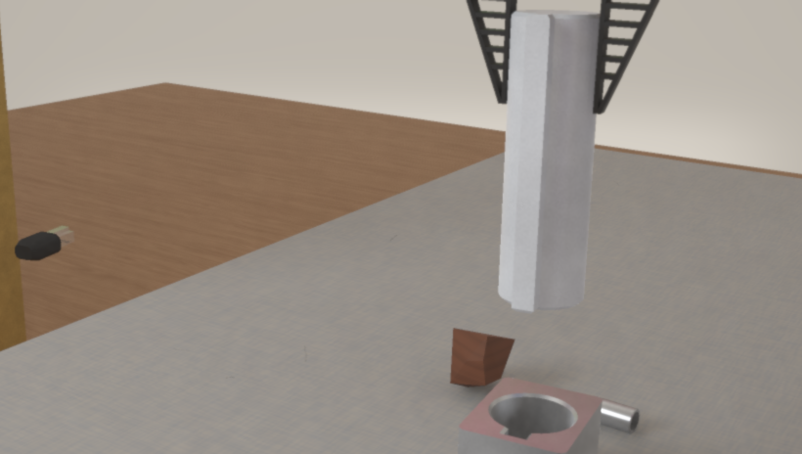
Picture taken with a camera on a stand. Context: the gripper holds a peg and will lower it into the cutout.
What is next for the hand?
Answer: Swing the peg's back end 2° toward the viewer, pivoting on its leading end. Then guide it straight in.
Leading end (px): (540, 297)
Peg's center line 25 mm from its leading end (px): (545, 223)
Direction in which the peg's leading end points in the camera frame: [-0.02, 0.97, 0.26]
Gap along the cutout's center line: 41.4 mm
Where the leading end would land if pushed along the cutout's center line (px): (532, 412)
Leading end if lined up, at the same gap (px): (540, 297)
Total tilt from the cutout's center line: 3°
